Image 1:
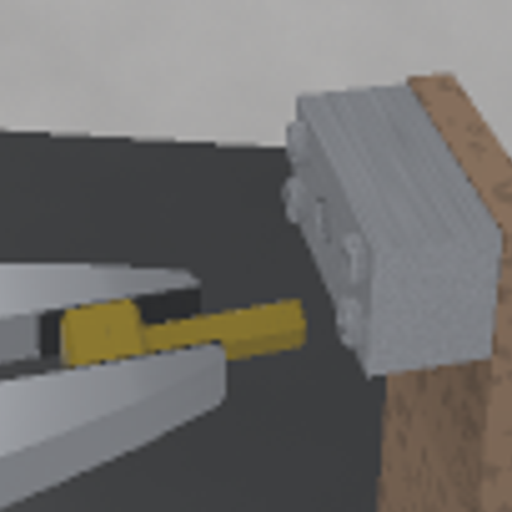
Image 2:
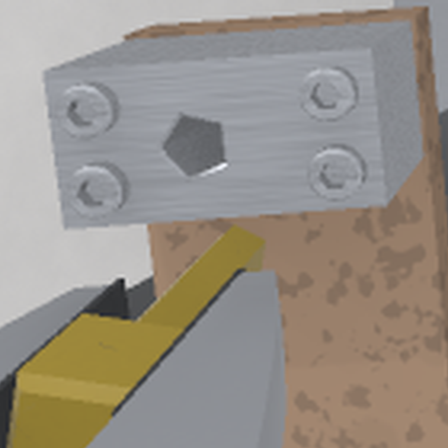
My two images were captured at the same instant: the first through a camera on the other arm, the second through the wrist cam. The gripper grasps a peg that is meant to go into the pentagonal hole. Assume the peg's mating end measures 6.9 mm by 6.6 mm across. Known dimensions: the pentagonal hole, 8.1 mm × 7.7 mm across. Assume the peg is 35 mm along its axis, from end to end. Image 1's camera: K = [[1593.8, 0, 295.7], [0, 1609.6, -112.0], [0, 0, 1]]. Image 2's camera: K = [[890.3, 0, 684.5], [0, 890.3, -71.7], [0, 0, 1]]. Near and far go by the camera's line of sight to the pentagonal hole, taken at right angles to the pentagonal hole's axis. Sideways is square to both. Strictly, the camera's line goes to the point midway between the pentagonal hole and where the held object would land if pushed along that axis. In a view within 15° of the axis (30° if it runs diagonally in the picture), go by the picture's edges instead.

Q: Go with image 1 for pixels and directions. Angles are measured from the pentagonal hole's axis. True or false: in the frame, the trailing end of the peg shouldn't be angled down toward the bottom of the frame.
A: True
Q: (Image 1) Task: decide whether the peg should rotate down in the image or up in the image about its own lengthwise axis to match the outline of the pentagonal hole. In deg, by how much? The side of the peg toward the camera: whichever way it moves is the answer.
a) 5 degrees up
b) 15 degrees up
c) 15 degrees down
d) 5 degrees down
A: b
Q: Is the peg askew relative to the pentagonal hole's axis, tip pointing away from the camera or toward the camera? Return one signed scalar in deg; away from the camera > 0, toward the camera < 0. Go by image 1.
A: 1
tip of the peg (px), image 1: (301, 320)
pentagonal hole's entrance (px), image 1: (323, 220)
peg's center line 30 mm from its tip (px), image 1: (98, 357)
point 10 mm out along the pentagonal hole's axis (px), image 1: (258, 228)
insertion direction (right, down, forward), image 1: [0.97, -0.07, 0.24]
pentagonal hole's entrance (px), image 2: (194, 146)
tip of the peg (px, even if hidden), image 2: (240, 250)
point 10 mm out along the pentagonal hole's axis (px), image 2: (149, 175)
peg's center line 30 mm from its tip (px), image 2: (97, 408)
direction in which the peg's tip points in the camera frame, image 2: [-0.07, -0.11, 0.99]
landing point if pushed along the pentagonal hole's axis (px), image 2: (258, 233)
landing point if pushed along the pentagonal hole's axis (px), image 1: (332, 315)
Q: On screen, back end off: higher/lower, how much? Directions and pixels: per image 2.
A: Lower, 2°
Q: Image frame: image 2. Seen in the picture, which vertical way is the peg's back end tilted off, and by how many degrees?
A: Down, 2°
